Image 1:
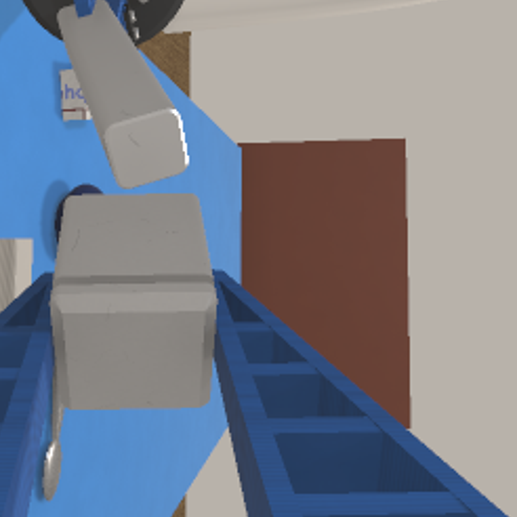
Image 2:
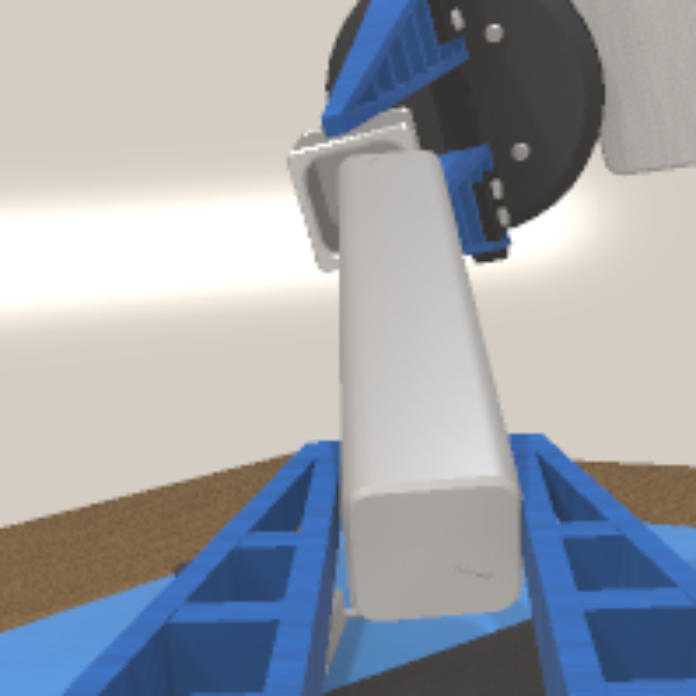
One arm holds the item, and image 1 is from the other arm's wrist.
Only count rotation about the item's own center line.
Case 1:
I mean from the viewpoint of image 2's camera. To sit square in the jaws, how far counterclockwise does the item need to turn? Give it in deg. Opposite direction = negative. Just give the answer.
-1
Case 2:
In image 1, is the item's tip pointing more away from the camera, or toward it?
Toward
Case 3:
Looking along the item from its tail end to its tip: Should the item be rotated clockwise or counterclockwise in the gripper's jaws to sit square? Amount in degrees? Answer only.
Clockwise, 1°
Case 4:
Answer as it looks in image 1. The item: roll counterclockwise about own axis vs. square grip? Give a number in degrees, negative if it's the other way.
-1
